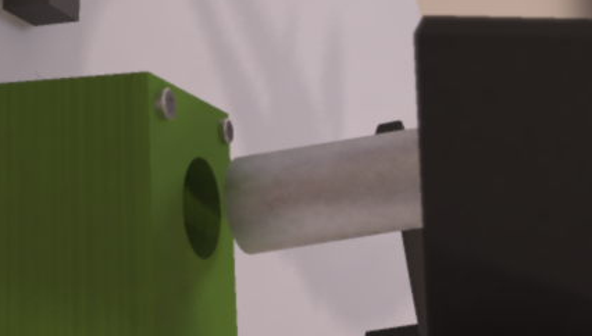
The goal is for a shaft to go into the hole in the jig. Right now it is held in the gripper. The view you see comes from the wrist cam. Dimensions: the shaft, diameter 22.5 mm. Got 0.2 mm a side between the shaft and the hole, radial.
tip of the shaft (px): [246, 205]
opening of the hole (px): [202, 207]
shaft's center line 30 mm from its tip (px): [375, 184]
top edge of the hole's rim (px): [199, 157]
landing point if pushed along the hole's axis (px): [208, 208]
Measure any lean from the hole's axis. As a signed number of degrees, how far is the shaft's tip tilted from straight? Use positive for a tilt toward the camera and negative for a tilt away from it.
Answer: -5°
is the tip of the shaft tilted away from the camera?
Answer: yes
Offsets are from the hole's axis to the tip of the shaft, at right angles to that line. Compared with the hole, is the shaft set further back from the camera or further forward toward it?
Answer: Further back
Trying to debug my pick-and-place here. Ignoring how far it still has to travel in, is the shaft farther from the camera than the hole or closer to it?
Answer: Farther
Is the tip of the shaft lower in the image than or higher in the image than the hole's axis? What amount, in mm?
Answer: lower, 0.3 mm
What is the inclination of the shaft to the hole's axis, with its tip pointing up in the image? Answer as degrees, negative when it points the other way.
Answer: -4
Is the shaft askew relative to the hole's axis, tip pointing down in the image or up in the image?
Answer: down
